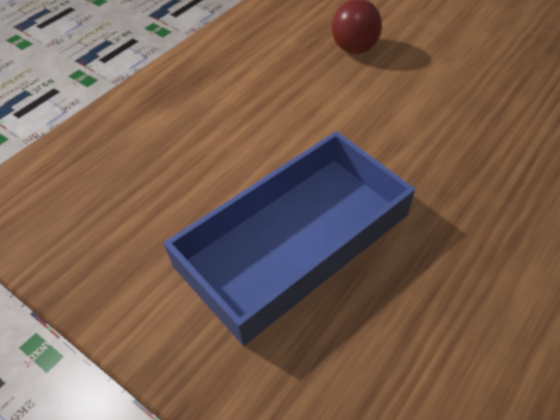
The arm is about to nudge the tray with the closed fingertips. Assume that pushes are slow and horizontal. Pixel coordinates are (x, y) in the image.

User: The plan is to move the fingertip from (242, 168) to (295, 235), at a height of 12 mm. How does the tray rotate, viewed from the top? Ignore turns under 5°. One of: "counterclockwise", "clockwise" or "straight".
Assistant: straight
